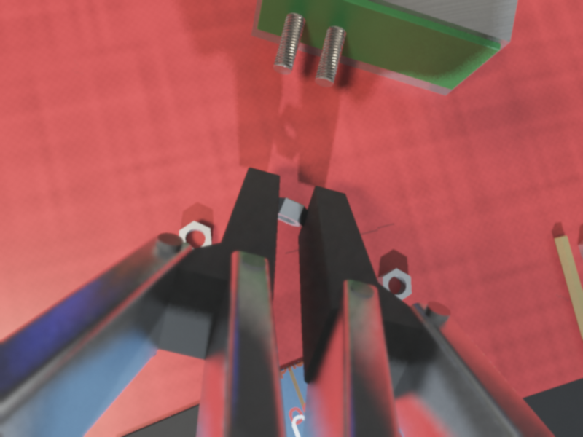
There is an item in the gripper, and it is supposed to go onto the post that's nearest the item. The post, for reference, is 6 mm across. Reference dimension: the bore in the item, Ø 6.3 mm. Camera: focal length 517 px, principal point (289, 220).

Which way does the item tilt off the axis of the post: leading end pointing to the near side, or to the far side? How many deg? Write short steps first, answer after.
If it were straight, the item would be seen about 78° from end-on
It's seen about 78° from end-on
Its back end leans 78 - 78 = 0°
Final answer: 0°
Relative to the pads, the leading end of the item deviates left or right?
right
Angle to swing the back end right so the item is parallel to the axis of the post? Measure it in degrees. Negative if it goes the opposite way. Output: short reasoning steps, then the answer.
Leading end at (292, 203)
10 mm back along its center line: (279, 235)
If it were straight, that would be at (284, 236)
The difference has a component of 5.5 px left
At about 3.48 px/mm, that's 5.5 / 3.48 = 1.6 mm
Its back end leans asin(1.6 / 10) = 9° that way, so its leading end points right
Final answer: 9
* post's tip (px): (324, 82)
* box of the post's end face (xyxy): [314, 78, 333, 87]
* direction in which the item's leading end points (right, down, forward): [0.39, -0.91, 0.18]
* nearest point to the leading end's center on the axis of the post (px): (293, 203)
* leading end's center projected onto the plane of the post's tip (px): (322, 83)
